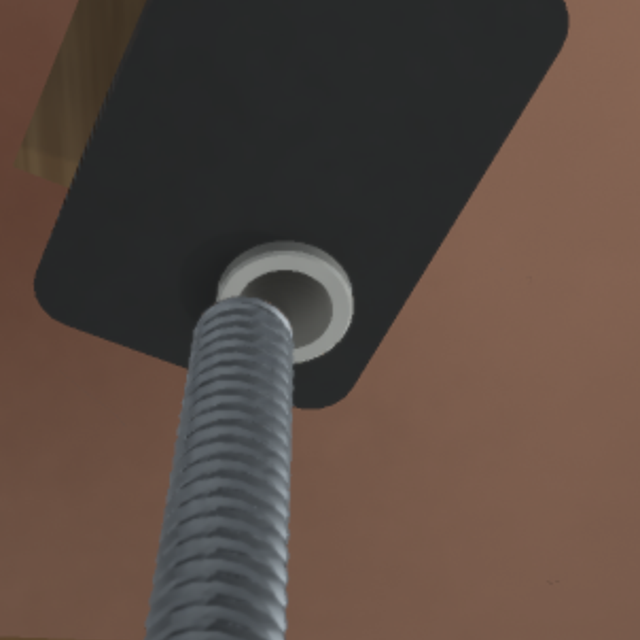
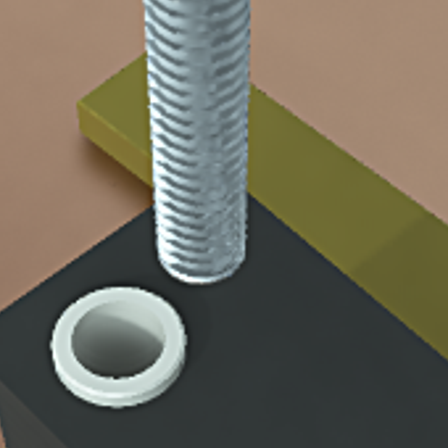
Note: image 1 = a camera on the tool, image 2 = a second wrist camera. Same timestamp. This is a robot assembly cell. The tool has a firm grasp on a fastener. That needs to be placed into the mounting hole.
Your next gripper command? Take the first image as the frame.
Move the fastener 4 mm right and 10 mm farther from the camera. Then push it straight in.
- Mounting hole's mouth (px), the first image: (284, 310)
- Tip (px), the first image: (244, 334)
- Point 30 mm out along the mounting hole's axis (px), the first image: (283, 506)
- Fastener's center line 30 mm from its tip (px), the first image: (220, 588)
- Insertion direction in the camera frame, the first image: [-0.02, -0.42, 0.91]
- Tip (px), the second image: (201, 251)
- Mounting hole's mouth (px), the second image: (118, 339)
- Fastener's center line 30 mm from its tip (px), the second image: (198, 50)
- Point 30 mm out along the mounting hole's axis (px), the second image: (97, 174)
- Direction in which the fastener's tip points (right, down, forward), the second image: [0.01, 0.52, 0.86]
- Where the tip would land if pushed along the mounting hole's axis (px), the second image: (204, 339)
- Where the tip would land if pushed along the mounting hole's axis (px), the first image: (250, 240)
